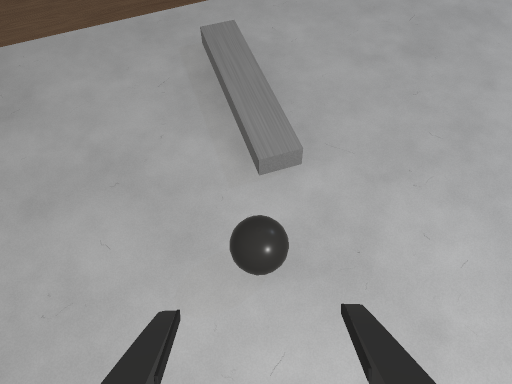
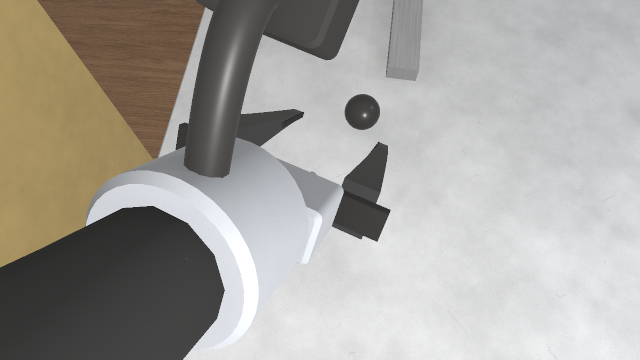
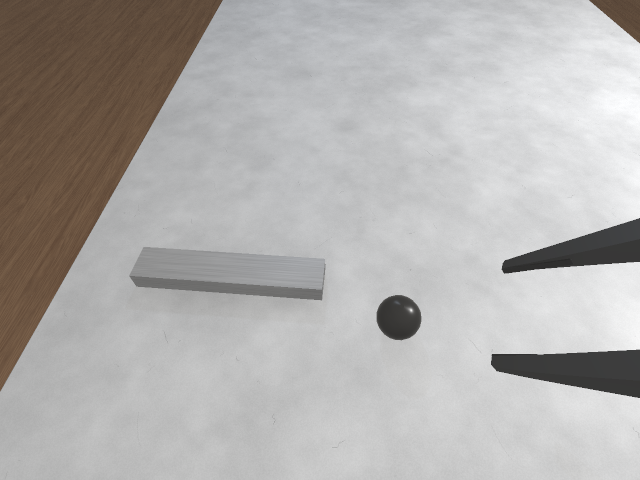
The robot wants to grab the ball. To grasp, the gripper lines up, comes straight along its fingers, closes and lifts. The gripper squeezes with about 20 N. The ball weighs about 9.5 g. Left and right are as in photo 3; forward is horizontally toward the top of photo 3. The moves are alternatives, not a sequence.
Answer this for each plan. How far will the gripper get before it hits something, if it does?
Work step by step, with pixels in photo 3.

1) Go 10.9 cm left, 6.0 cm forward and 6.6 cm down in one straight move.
Path of the gripper's tip: (498, 310) to (314, 286)
Height above the table: 6.0 cm to -0.6 cm
After 12.6 cm, a finger hits the table at (315, 321).
Answer: About 12.6 cm

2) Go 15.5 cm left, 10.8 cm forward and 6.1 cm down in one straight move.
Path of the gripper's tip: (498, 310) to (263, 239)
Height above the table: 6.0 cm to -0.2 cm
After 14.0 cm, a finger hits the solid steel bar at (299, 284).
Answer: About 14.0 cm
